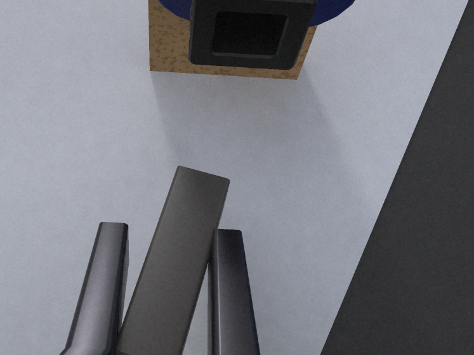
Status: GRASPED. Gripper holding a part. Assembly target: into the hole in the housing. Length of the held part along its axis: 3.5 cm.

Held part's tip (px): [201, 186]
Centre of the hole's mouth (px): [247, 36]
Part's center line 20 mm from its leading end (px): [171, 282]
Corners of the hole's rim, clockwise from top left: [216, 12], [287, 16], [275, 57], [211, 53]
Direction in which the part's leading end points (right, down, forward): [0.28, -0.78, 0.56]
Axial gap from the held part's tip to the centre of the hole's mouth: 12.5 mm
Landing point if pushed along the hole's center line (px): [203, 127]
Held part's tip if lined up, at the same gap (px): [247, 108]
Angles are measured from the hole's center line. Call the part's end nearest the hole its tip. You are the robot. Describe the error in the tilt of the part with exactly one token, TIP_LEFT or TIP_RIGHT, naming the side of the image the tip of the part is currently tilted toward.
TIP_RIGHT
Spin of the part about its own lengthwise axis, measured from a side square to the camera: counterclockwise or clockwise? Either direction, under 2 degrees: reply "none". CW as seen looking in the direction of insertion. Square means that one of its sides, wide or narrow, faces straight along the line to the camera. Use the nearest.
Counterclockwise
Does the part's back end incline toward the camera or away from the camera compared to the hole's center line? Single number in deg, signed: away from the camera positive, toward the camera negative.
-11
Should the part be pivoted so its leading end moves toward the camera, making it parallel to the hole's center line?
Yes
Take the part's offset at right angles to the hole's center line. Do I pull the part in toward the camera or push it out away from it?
Pull it in toward the camera, 28.9 mm.
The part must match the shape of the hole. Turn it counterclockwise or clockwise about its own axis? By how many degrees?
0 degrees
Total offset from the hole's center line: 29.7 mm
